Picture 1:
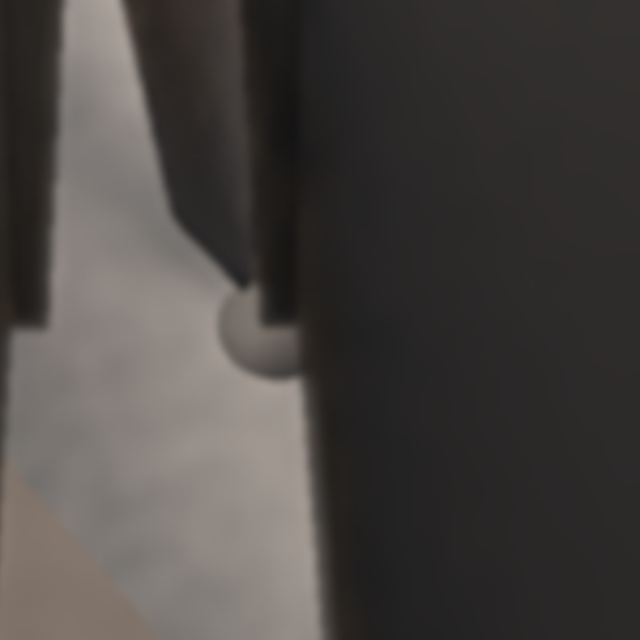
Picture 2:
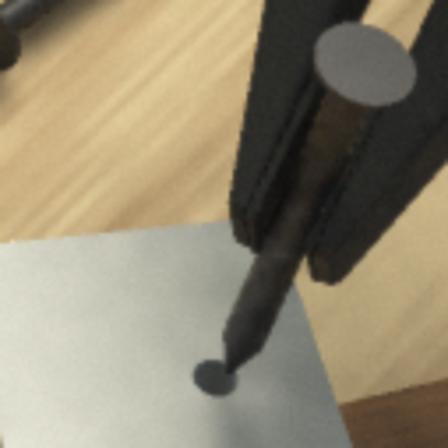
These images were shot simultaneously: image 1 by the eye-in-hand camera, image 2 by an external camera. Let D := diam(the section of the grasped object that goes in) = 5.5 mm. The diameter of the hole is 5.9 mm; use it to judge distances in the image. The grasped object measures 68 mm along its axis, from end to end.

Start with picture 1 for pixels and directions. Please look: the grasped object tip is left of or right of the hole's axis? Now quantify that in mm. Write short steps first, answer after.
Tip at (244, 284), hole at (277, 327)
Gap along the axis ≈ 3.0 mm
Pushed straight in, it lands at (241, 317)
Its miss has a component of 36.1 px left
Scale that way ≈ 20.6 px/mm
Offset = 36.1 / 20.6 = 1.8 mm
=> left, 1.8 mm
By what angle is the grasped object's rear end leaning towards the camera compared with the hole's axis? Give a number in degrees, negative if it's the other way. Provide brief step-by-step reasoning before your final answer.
Tip at (244, 284)
20 mm back along its center line: (197, 47)
If it were straight, that would be at (263, 39)
The difference has a component of 11.1 px closer to the camera
At about 19.13 px/mm, that's 11.1 / 19.13 = 0.6 mm
Its rear end leans asin(0.6 / 20) = 2° that way, so its tip points farther from the camera
=> 2
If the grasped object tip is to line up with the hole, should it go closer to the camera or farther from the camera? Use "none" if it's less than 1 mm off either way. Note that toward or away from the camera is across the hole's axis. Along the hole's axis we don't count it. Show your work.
Picture 1: tip at (244, 284), hole at (277, 327)
Picture 2: tip at (228, 372), hole at (215, 378)
Let g be the gap along the axis, d the offset away from picture 1's camera, and s the offset to the right in picture 1
s ≈ -1.8 mm
In picture 1 it looks 1.8 mm out along the axis: 0.5 g + 0.86 d + 0.01 s = 1.8
In picture 2 it looks 1.0 mm out along the axis: 0.61 g - 0.74 d + 0.3 s = 1.0
Solving: g = 3.0 mm, d = 0.4 mm
=> none
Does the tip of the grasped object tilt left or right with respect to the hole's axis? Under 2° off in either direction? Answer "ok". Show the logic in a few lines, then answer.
Tip at (244, 284)
20 mm back along its center line: (197, 47)
If it were straight, that would be at (263, 39)
The difference has a component of 65.7 px left
At about 23.47 px/mm, that's 65.7 / 23.47 = 2.8 mm
Its rear end leans asin(2.8 / 20) = 8° that way, so its tip points right
=> right
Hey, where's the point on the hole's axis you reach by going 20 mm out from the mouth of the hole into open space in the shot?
(300, 91)
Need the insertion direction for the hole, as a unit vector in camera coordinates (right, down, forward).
[-0.02, 0.65, 0.76]
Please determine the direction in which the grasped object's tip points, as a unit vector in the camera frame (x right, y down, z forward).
[0.12, 0.63, 0.76]
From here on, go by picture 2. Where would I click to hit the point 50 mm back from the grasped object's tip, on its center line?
(326, 150)
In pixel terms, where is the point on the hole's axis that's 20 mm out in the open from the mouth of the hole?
(231, 283)
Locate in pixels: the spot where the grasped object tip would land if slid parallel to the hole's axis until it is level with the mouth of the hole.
(225, 386)
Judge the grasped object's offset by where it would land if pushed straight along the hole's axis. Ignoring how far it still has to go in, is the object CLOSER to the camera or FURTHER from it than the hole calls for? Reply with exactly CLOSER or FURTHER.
CLOSER
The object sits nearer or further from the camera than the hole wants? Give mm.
Nearer, 1.0 mm.
